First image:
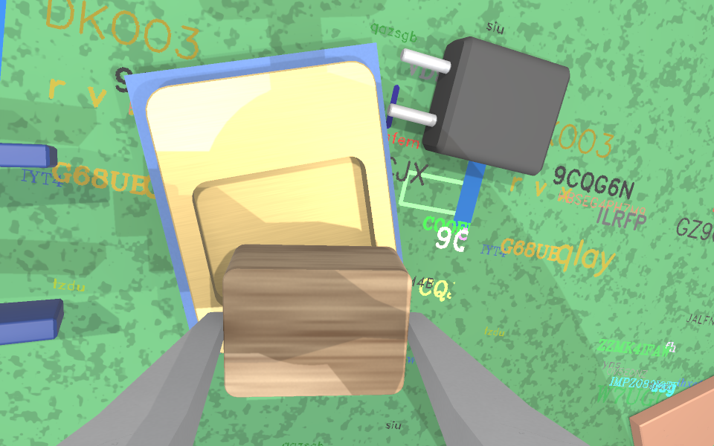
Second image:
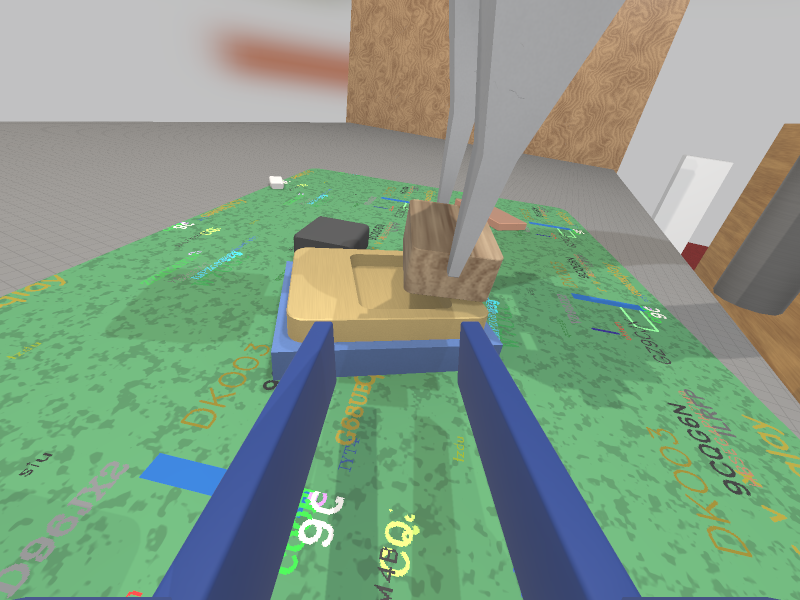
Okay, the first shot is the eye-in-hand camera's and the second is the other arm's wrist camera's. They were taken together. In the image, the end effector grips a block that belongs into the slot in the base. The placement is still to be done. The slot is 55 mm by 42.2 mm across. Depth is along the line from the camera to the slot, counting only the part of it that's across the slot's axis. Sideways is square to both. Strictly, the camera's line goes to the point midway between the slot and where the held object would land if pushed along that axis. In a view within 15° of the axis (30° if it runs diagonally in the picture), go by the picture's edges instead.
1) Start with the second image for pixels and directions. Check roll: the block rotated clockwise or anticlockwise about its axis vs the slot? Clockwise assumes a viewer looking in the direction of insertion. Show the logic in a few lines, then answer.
Across its leading end, its midline runs from (403, 261) to (478, 271)
Matched to the slot, that would run from (403, 265) to (476, 267)
So it's rolled about 11° clockwise
So: clockwise
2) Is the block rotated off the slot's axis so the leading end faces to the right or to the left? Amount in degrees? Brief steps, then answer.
Leading end at (441, 266)
20 mm back along its center line: (450, 231)
If it were straight, that would be at (448, 229)
The difference has a component of 1.7 px to the right
At about 2.1 px/mm, that's 1.7 / 2.1 = 0.8 mm
Its back end leans asin(0.8 / 20) = 2° that way, so its leading end points to the left
So: left, 2°
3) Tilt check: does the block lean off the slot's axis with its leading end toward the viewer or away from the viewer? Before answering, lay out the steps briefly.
Leading end at (441, 266)
20 mm back along its center line: (450, 231)
If it were straight, that would be at (448, 229)
The difference has a component of 1.8 px toward the viewer
At about 0.67 px/mm, that's 1.8 / 0.67 = 2.7 mm
Its back end leans asin(2.7 / 20) = 8° that way, so its leading end points away from the viewer
So: away
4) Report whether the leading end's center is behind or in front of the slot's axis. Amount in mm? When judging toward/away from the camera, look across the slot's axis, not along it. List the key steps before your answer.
The second image: leading end at (441, 266), slot at (396, 278)
The first image: leading end at (315, 302), slot at (290, 232)
Let g be the gap along the axis, d the offset away from the second image's camera, and s the offset to the right in the second image
s ≈ 20.9 mm
In the second image it looks 9.2 mm out along the axis: 0.89 g + 0.46 d - 0.03 s = 9.2
In the first image it looks -1.8 mm across the axis (right is positive): 0.85 d - 0.53 s = -1.8
Solving: g = 5.4 mm, d = 10.9 mm
So: behind, 10.9 mm
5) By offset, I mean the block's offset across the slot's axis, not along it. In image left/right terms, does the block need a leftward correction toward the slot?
Yes
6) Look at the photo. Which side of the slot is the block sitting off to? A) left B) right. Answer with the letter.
B
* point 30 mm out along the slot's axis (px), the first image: (303, 261)
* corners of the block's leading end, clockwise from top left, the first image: (233, 243), (398, 246), (390, 355), (235, 356)
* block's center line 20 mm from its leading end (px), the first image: (317, 330)
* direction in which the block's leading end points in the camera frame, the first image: [-0.10, -0.26, 0.96]
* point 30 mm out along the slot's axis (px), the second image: (404, 219)
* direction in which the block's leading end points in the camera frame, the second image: [-0.15, 0.79, 0.60]
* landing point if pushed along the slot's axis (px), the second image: (439, 275)
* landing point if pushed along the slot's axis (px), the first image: (313, 296)
